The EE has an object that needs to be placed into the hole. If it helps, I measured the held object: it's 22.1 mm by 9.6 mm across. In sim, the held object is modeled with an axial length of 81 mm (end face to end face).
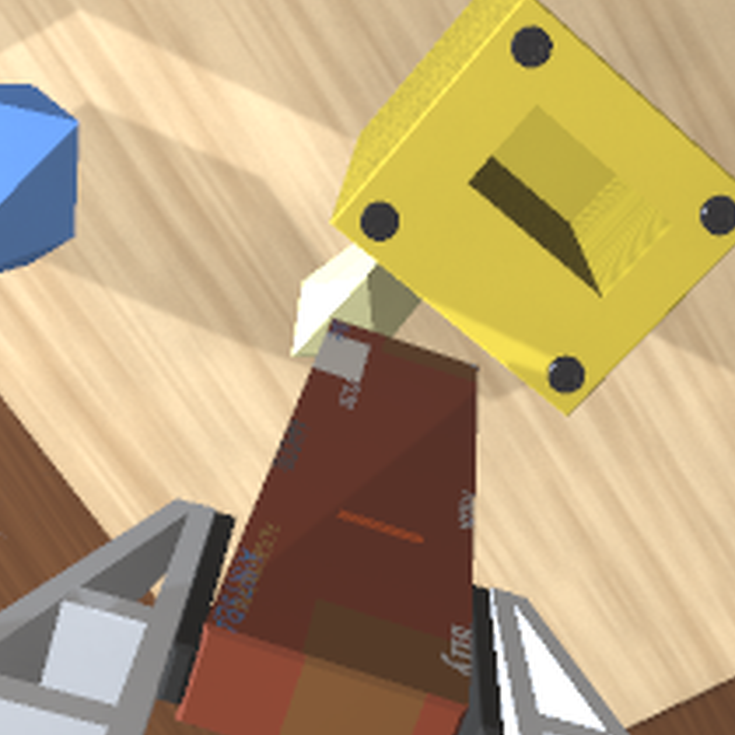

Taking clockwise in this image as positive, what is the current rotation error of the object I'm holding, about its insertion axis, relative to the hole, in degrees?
-22°
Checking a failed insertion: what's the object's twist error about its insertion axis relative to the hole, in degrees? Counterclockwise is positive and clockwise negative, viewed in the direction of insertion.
22°
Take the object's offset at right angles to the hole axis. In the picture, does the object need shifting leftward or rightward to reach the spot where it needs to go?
It needs shifting rightward.
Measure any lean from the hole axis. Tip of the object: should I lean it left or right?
Left.
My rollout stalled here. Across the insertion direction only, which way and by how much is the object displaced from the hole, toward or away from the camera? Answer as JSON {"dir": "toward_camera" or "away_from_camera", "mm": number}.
{"dir": "away_from_camera", "mm": 17}
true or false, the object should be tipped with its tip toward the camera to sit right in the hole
true
